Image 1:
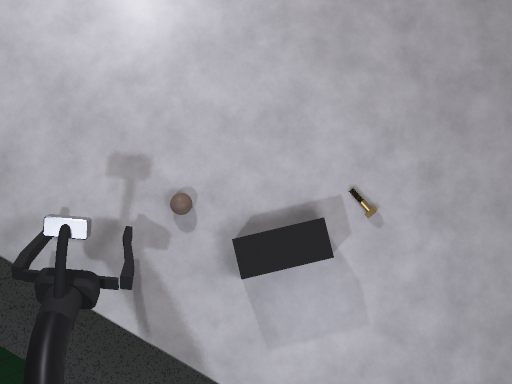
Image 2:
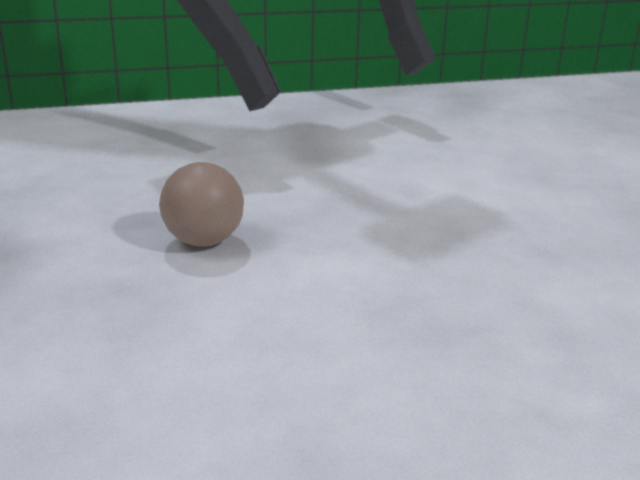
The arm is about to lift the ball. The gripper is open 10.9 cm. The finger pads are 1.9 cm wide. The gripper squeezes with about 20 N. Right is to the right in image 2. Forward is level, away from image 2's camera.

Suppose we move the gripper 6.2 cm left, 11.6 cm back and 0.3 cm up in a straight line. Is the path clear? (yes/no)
yes
